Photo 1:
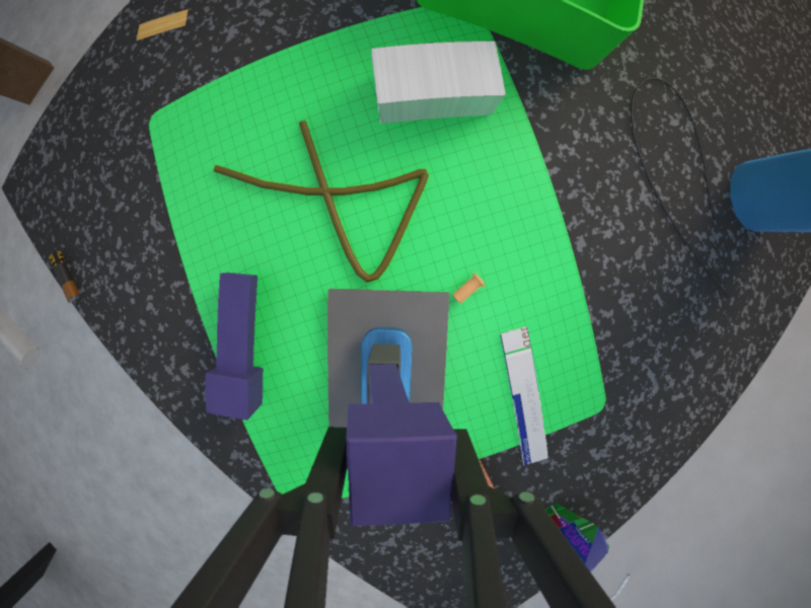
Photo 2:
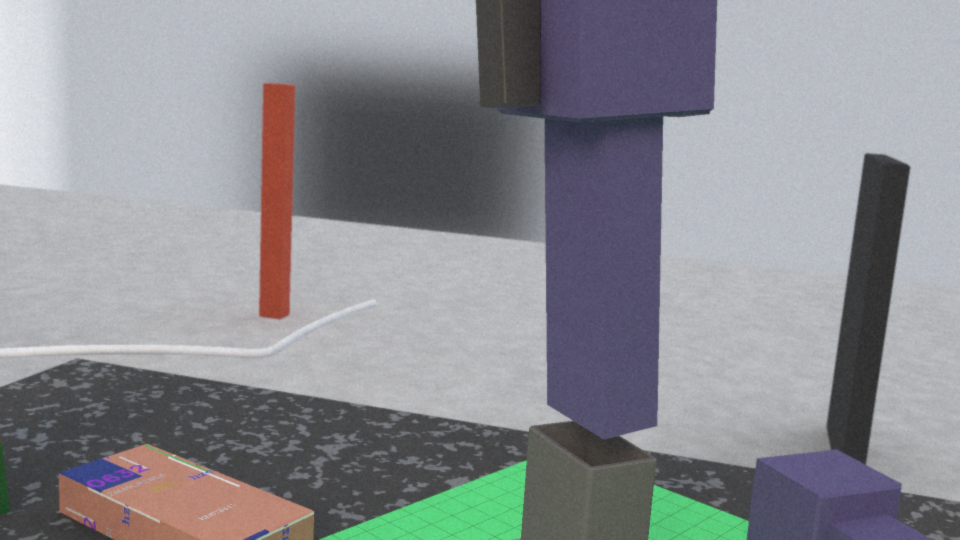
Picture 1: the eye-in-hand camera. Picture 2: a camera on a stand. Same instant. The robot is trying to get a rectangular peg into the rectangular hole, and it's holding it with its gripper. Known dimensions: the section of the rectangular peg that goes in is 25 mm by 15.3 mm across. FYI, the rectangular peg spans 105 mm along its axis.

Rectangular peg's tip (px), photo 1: [382, 385]
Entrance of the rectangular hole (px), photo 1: [383, 385]
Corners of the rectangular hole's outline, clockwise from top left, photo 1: [369, 363], [398, 364], [397, 407], [368, 406]
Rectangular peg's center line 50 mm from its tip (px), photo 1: [389, 420]
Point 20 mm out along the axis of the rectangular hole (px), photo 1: [381, 397]
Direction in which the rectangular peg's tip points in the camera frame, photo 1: [-0.10, -0.14, 0.98]
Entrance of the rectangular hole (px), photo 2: [590, 441]
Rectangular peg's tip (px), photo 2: [600, 415]
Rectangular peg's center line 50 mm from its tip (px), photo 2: [601, 214]
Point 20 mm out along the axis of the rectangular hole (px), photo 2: [597, 364]
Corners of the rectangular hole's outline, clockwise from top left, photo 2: [534, 426], [590, 419], [651, 457], [591, 466]
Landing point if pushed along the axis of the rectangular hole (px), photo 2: [597, 445]
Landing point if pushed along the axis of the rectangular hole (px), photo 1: [383, 381]
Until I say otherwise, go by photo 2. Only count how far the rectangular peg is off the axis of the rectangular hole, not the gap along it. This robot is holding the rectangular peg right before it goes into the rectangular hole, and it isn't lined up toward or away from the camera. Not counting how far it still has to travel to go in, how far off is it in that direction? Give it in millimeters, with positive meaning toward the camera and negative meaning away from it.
+2 mm
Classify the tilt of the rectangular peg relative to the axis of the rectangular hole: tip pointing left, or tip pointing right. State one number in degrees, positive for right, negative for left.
5
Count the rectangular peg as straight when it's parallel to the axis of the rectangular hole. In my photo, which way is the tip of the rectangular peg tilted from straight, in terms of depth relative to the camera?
Away from the camera
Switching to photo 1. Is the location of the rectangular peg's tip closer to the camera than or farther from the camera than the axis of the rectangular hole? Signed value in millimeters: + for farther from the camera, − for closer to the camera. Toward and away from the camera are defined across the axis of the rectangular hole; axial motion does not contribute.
-3
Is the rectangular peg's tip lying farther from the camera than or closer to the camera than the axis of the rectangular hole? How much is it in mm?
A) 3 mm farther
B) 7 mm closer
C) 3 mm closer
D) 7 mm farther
C
